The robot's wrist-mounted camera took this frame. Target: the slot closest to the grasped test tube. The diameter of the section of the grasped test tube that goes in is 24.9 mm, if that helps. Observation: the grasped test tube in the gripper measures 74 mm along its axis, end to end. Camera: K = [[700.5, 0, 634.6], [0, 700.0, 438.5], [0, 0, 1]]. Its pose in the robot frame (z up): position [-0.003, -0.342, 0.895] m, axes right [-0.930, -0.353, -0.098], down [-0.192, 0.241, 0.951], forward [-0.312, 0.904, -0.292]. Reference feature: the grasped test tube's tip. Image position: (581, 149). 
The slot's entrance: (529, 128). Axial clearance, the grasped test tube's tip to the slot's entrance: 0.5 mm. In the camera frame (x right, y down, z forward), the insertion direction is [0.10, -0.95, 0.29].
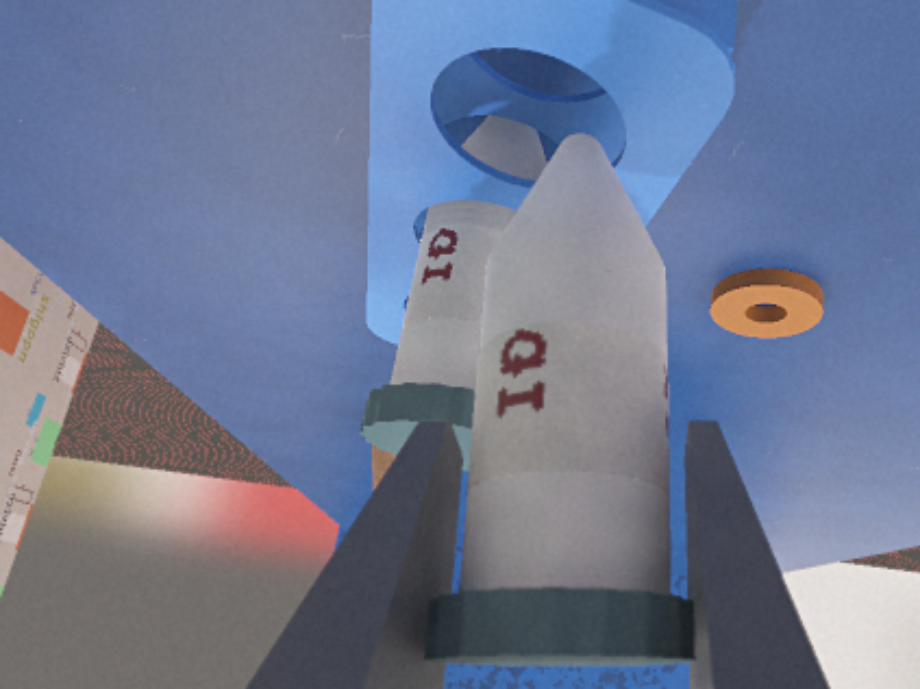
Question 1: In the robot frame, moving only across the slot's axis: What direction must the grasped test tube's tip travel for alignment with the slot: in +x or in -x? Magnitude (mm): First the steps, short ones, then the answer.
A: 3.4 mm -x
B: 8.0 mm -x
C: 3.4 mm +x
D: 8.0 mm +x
Move right ≈ -7.9 mm, along [-0.99, -0.15, 0.00]
Move away from the camera ≈ -1.3 mm, along [-0.15, 0.99, 0.00]
x: -7.9 × -0.99 + -1.3 × -0.15 = 8.0 mm
Answer: D
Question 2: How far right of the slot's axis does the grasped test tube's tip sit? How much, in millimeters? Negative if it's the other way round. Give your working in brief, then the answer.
Tip at (581, 149), slot at (529, 128)
Gap along the axis ≈ 0.5 mm
Pushed straight in, it lands at (581, 146)
Its miss has a component of 54.0 px right
Scale that way ≈ 6.85 px/mm
Offset = 54.0 / 6.85 = 7.9 mm
Answer: 7.9
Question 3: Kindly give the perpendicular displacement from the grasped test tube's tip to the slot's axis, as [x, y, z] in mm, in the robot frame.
[8.0, -0.2, 0.0]
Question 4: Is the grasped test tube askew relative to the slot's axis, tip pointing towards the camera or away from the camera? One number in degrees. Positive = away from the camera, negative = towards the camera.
4
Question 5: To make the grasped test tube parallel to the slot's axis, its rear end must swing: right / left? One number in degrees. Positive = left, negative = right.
5
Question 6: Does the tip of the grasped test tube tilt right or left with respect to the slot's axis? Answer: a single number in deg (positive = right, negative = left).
-5
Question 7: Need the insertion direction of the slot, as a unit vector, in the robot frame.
[0.00, 0.00, -1.00]
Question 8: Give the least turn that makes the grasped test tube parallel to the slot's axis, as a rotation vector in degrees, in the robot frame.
[-5, 4, 0]
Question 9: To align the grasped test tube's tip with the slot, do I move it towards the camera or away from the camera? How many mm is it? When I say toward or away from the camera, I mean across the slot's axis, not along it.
towards, 1.3 mm
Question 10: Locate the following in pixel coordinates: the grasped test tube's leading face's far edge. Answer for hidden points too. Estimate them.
(578, 163)
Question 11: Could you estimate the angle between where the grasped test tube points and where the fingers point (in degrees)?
14°
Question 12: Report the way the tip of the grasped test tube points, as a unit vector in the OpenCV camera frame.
[0.00, -0.94, 0.34]
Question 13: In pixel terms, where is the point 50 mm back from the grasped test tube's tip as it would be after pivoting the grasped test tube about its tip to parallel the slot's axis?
(534, 469)
